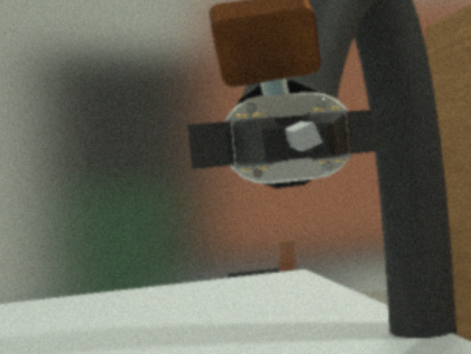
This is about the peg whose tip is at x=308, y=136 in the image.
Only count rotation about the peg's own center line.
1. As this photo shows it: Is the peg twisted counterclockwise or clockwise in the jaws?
Counterclockwise
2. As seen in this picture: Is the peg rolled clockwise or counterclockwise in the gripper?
Counterclockwise
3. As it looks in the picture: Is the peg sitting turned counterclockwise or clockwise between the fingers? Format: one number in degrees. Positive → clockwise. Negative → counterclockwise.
-19
